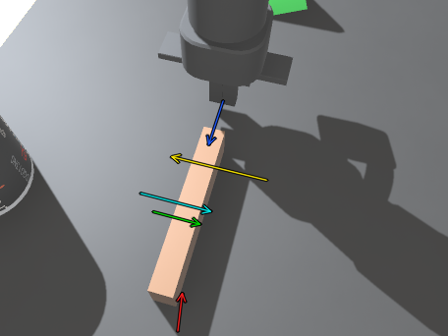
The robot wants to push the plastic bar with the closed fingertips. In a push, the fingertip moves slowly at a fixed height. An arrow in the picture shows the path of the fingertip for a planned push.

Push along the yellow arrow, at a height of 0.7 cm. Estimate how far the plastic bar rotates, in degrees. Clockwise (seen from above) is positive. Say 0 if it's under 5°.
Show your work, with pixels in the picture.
The push goes from (266, 180) to (171, 156).
In the picture, it goes mostly left.
The center of mass is at (190, 211). Projected to the push's height, it's at (191, 215).
The push's line passes above the center of mass.
Pushing left, above the center of mass, turns it counterclockwise.
Answer: -35
